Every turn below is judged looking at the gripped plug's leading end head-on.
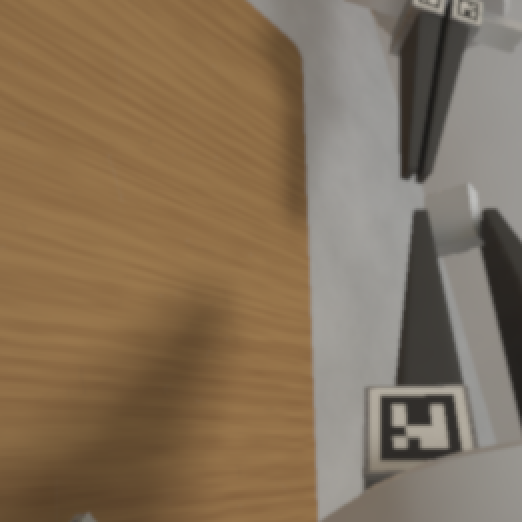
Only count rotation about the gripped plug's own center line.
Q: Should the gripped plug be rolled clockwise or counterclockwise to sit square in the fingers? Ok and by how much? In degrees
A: 31.2 degrees counterclockwise
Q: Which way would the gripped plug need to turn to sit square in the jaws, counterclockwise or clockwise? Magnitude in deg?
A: 31.2 degrees counterclockwise
